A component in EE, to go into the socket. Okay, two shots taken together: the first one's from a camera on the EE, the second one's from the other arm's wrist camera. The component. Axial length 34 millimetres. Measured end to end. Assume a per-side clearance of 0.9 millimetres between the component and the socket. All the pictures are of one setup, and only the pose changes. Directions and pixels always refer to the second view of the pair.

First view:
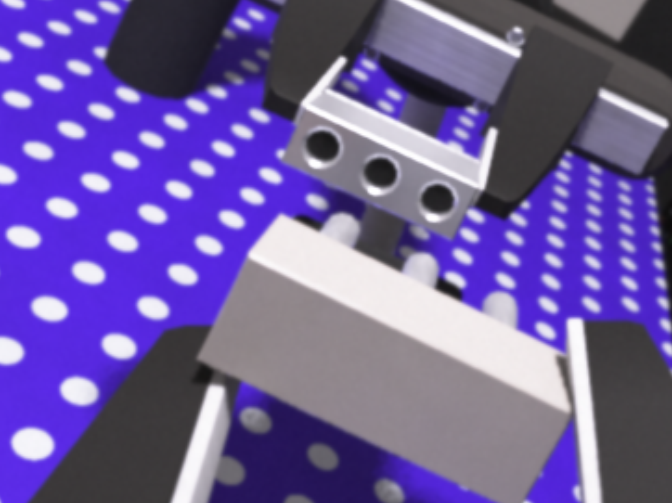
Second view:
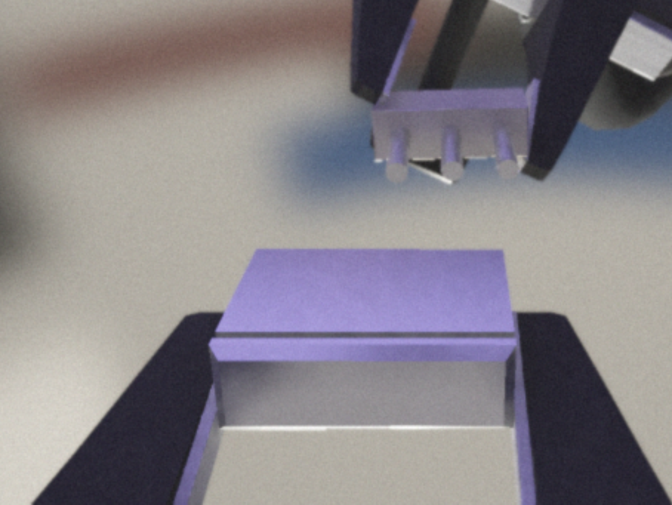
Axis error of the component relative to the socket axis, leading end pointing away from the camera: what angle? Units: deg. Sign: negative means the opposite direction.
3.3
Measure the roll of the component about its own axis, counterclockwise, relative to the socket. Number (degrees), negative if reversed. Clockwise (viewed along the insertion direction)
-1.6
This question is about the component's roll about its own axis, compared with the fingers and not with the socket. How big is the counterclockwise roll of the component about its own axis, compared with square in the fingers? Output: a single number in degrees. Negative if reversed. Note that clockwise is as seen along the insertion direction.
-27.7
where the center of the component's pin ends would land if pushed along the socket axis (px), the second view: (454, 301)
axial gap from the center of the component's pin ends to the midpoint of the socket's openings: 53 mm

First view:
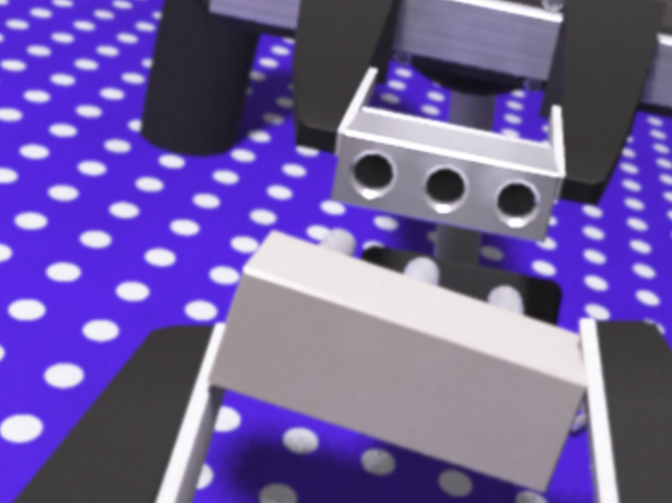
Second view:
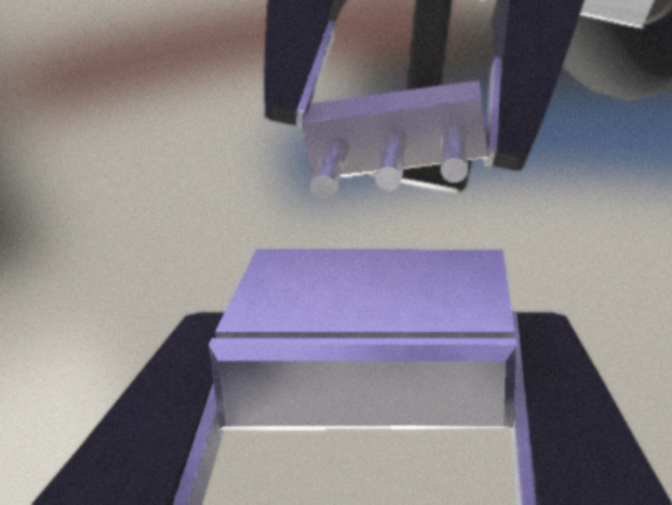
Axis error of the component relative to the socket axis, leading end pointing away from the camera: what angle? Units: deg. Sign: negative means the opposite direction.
0.0
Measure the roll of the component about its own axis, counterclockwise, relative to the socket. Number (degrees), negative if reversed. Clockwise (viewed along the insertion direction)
-8.1
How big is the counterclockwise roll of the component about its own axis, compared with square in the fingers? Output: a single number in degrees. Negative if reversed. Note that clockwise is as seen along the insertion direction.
-20.3
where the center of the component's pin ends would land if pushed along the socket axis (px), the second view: (374, 250)
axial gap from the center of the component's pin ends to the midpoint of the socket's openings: 28 mm

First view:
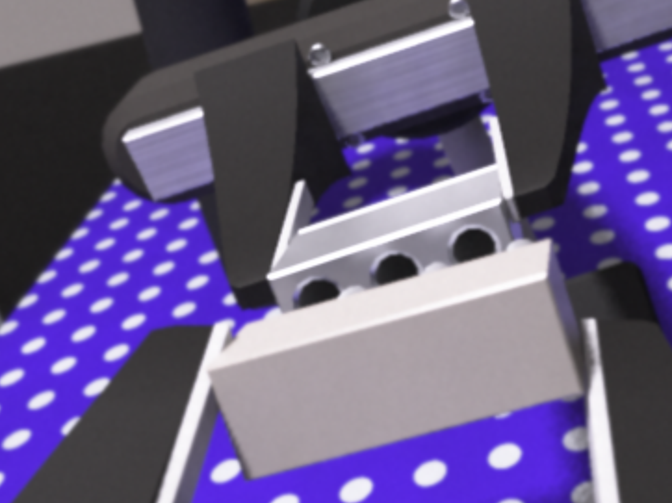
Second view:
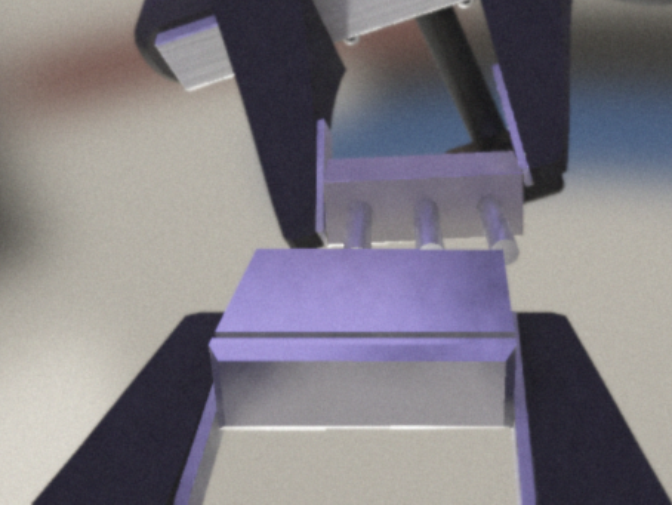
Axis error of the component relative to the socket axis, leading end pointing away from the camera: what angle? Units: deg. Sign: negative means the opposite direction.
-3.7
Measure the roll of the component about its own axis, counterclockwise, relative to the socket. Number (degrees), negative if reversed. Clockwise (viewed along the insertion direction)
-1.4
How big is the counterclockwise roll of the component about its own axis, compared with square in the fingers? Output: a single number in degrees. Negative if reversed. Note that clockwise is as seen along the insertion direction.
16.8
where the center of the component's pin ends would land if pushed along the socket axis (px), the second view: (429, 286)
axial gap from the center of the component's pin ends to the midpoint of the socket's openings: 9 mm

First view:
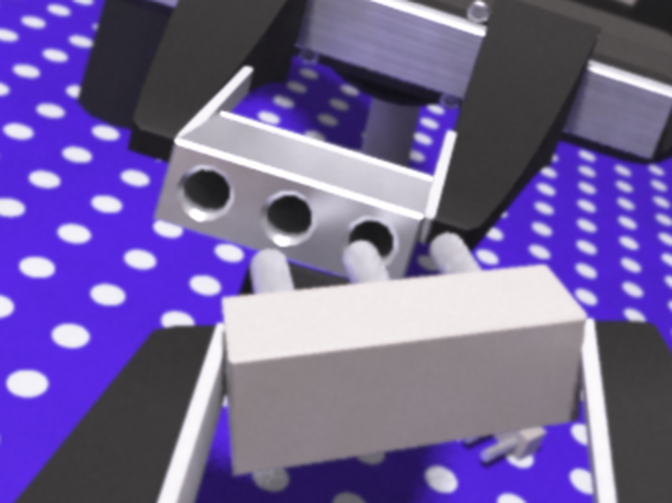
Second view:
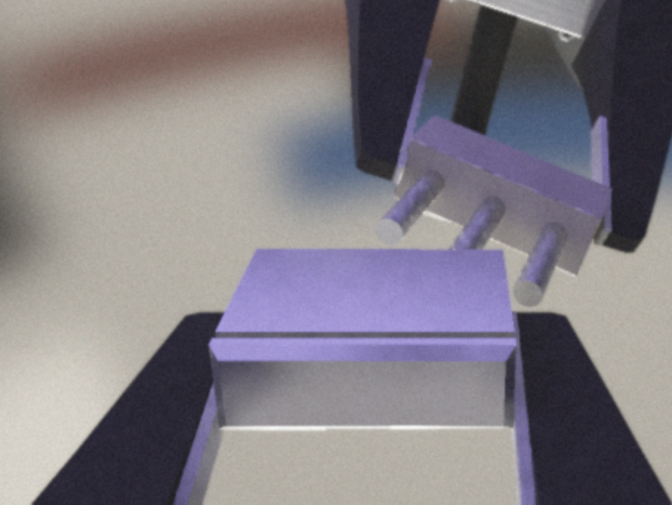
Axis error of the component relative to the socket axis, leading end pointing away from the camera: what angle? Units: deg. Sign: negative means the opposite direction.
2.9
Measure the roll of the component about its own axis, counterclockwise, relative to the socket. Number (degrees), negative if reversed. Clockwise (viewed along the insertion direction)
16.8
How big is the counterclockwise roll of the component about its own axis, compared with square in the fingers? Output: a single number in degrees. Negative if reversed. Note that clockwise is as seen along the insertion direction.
-2.8
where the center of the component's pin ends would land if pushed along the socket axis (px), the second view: (457, 283)
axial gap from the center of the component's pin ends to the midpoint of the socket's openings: 6 mm

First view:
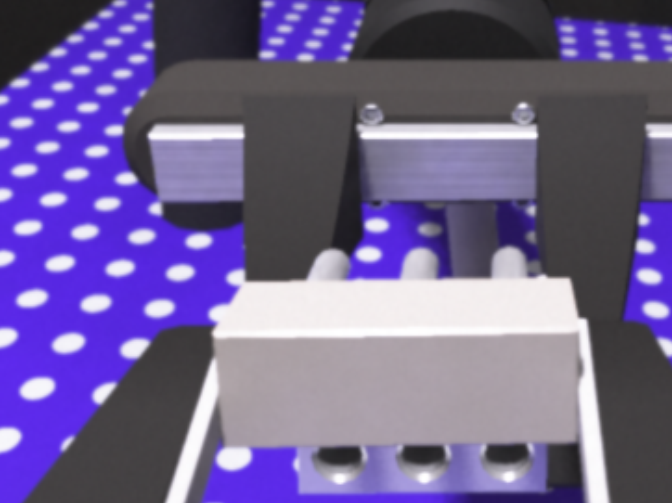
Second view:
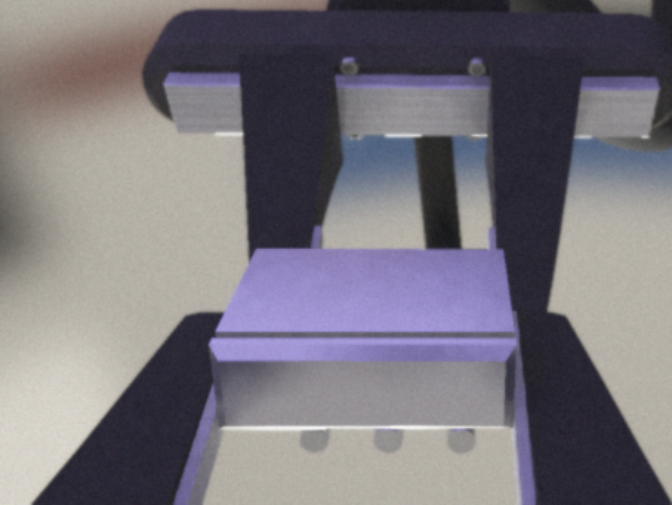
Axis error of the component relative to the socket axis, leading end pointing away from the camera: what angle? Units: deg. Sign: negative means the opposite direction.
0.0
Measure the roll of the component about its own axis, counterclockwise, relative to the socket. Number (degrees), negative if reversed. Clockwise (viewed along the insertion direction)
0.3
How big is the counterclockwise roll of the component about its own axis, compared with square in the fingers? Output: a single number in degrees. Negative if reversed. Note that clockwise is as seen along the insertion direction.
0.0
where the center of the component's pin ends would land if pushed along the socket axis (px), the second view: (387, 442)
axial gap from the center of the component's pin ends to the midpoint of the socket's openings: 0 mm
